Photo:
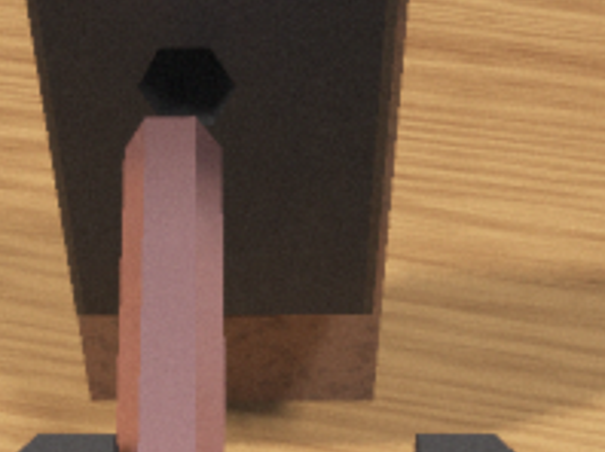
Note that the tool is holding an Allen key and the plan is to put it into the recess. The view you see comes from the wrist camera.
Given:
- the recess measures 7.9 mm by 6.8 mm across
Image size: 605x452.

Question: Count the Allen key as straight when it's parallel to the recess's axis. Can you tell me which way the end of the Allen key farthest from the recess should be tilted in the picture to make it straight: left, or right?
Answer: Left

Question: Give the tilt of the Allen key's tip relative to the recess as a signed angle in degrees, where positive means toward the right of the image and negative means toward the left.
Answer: -3°

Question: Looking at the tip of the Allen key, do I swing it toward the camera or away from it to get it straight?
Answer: Away

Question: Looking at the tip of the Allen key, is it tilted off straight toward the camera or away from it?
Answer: Toward

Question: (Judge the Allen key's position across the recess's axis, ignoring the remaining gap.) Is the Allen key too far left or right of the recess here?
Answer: left

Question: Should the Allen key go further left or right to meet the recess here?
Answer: right
